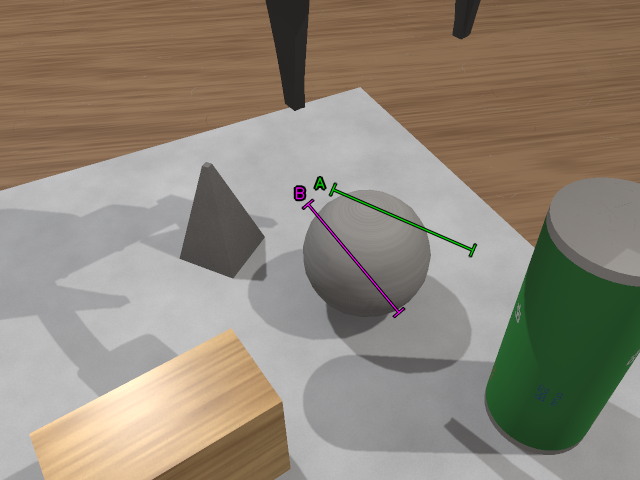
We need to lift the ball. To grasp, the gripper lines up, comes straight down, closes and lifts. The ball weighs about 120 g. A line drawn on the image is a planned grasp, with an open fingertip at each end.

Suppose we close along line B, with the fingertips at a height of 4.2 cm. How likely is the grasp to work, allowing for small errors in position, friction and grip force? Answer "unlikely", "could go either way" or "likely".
likely
